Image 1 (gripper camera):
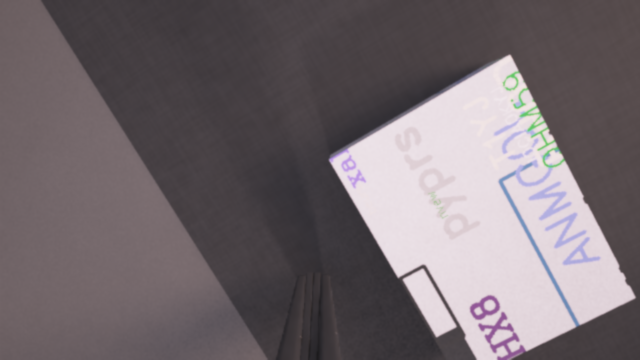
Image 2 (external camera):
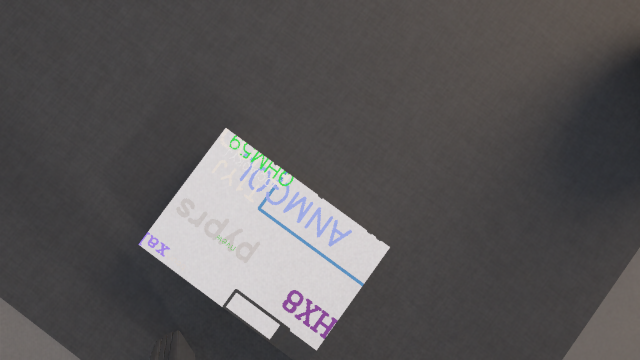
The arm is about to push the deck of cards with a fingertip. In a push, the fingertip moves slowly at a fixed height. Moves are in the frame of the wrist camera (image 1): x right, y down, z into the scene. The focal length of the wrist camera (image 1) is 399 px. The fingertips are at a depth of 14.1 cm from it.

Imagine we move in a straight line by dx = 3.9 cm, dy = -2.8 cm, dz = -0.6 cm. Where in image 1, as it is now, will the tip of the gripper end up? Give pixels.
[430, 208]

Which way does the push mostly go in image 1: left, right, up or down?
right

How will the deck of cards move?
It slides, and turns clockwise by about 20° (seen from above).
